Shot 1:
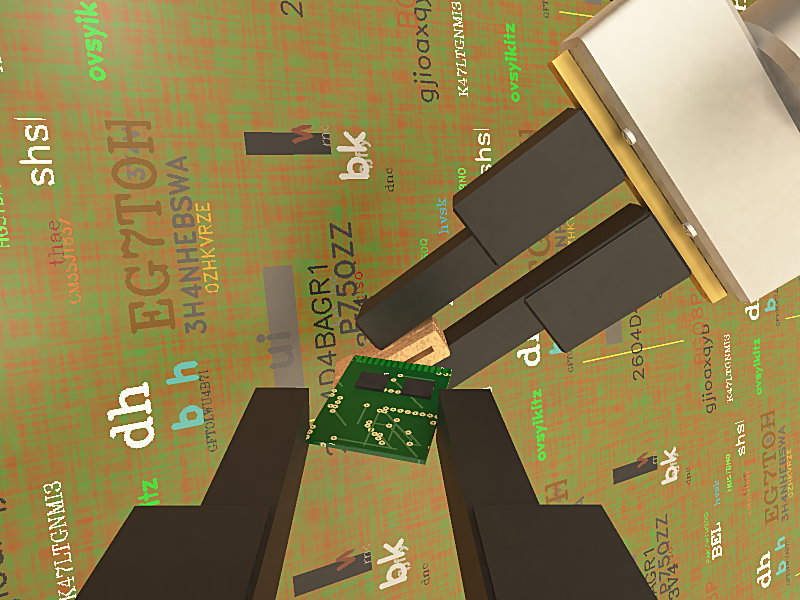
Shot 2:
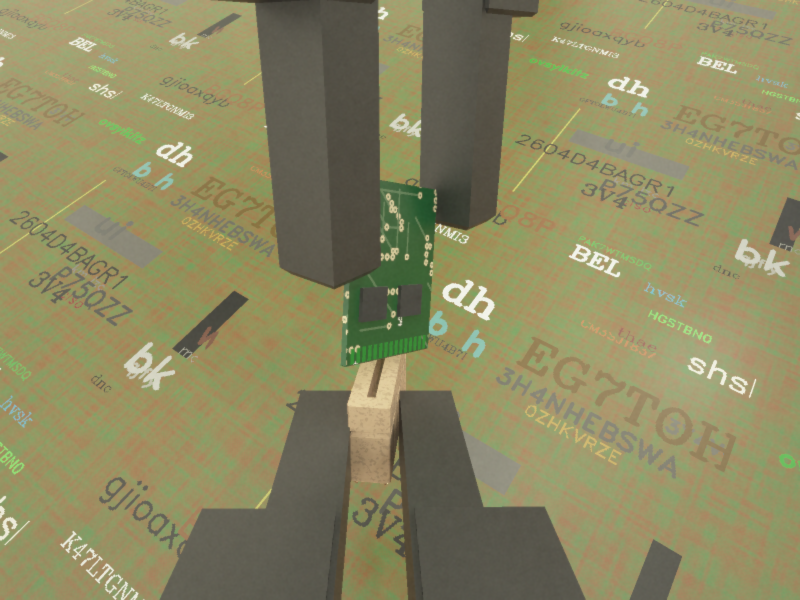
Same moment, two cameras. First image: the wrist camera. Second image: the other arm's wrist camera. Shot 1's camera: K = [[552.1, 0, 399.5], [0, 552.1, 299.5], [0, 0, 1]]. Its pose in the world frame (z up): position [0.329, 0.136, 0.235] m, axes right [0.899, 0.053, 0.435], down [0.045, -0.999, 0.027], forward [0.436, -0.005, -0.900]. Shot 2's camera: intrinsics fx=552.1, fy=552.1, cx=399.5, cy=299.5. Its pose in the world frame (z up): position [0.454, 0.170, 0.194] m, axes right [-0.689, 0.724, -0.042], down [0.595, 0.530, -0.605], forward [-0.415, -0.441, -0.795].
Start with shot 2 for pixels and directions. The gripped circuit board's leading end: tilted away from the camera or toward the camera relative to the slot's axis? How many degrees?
toward, 18°

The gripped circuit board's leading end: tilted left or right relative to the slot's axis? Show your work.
Leading end at [388, 356]
30 mm back along its center line: [394, 234]
If it were straight, that would be at [387, 241]
The difference has a component of 7.2 px right
At about 4.29 px/mm, that's 7.2 / 4.29 = 1.7 mm
Its back end leans asin(1.7 / 30) = 3° that way, so its leading end points left
Answer: left

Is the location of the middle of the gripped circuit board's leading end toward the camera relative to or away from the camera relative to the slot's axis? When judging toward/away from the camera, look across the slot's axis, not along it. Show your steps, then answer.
Shot 2: leading end at [388, 356], slot at [380, 361]
Shot 1: leading end at [402, 363], slot at [390, 372]
Let g be the gap along the axis, d the offset away from shot 2's camera, and s the offset to the right in shot 2
s ≈ 2.0 mm
In shot 2 it looks 1.2 mm out along the axis: 0.85 g + 0.52 d = 1.2
In shot 1 it looks 4.0 mm across the axis (right is positive): -0.81 d - 0.59 s = 4.0
Solving: g = 5.3 mm, d = -6.4 mm
Answer: toward

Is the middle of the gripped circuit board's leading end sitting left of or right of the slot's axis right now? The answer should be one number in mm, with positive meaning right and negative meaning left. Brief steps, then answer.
Leading end at [388, 356], slot at [380, 361]
Gap along the axis ≈ 5.3 mm
Pushed straight in, it lands at [388, 374]
Its miss has a component of 7.6 px right
Scale that way ≈ 3.89 px/mm
Offset = 7.6 / 3.89 = 2.0 mm
Answer: 2.0

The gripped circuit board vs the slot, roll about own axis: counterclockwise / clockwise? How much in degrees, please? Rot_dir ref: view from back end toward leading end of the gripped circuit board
clockwise, 32°

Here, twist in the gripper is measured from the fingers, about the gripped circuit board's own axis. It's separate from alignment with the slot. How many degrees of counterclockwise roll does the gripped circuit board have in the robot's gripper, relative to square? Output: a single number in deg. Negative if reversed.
1

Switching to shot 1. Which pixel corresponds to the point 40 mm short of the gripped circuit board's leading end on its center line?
[365, 445]

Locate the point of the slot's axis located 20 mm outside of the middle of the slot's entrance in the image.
[392, 400]

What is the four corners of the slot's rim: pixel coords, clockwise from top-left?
[347, 393], [431, 346], [434, 351], [350, 398]

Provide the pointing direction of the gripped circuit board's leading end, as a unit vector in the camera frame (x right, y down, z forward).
[0.24, -0.43, 0.87]

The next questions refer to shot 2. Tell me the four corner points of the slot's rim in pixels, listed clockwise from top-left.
[384, 331], [391, 332], [375, 397], [366, 397]

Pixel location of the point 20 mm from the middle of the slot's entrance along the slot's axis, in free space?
[379, 291]

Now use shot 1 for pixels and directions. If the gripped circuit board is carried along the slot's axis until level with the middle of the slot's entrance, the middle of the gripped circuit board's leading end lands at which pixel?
[402, 357]

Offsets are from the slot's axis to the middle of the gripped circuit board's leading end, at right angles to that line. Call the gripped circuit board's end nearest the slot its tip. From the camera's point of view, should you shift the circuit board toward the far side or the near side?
The far side
